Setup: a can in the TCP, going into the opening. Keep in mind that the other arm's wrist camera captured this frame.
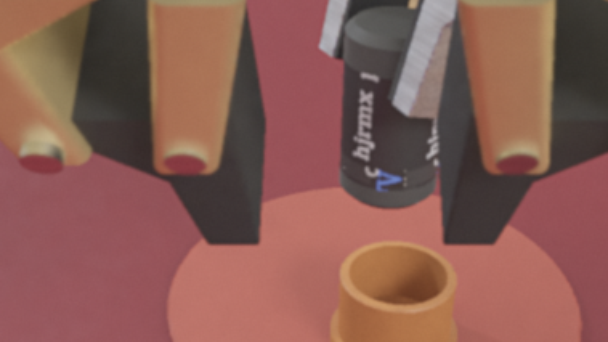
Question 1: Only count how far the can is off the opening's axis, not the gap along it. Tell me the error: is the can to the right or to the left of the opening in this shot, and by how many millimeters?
To the left, 4 millimeters
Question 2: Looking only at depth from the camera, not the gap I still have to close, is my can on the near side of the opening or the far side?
It's on the near side.
